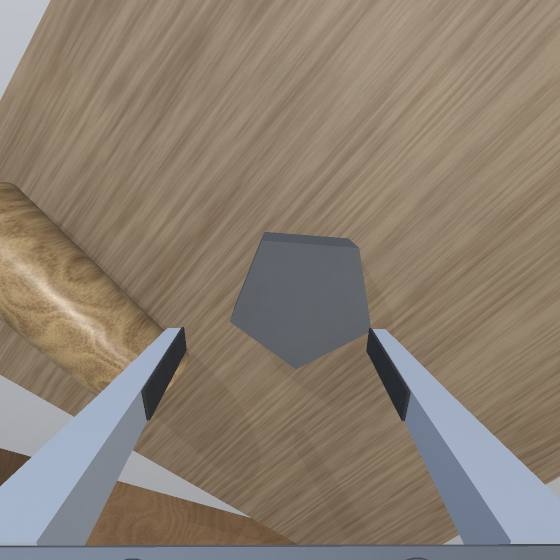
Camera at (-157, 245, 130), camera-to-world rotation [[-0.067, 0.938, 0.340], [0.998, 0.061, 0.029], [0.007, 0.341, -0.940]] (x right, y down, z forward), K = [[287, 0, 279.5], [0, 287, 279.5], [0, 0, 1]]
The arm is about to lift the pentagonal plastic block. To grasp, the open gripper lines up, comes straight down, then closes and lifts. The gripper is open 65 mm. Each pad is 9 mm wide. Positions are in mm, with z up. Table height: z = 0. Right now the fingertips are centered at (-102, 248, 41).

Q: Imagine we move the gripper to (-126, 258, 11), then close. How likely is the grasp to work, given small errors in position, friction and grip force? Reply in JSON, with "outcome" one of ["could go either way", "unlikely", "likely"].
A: {"outcome": "likely"}
